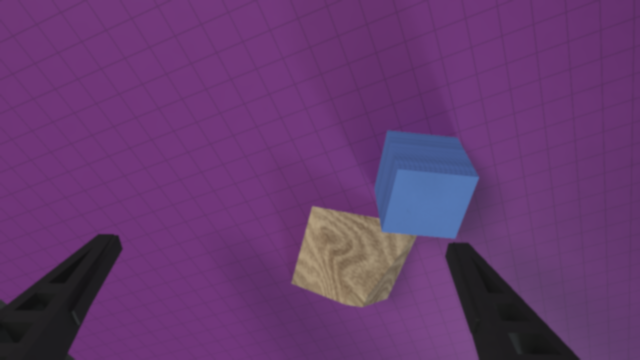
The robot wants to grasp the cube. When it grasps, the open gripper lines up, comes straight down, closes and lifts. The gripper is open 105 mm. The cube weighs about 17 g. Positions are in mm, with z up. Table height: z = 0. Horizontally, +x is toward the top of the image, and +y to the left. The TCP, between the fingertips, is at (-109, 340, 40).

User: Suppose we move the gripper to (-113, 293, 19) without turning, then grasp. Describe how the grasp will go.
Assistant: It's held firmly, and lifts cleanly.
